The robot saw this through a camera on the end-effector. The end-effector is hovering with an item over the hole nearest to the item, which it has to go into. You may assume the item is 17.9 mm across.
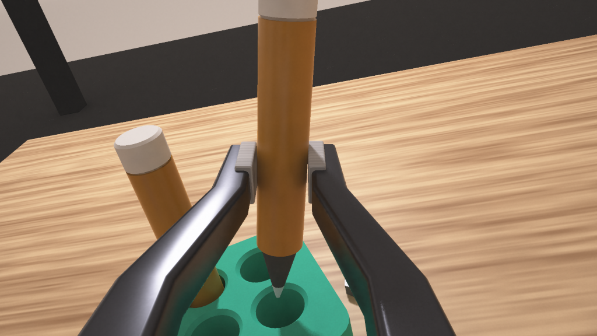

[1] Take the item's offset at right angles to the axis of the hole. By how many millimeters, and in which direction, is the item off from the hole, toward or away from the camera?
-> 1.6 mm away from the camera

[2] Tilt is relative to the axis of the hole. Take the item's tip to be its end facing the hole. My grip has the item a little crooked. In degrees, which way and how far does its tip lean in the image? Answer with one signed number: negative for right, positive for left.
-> 15°
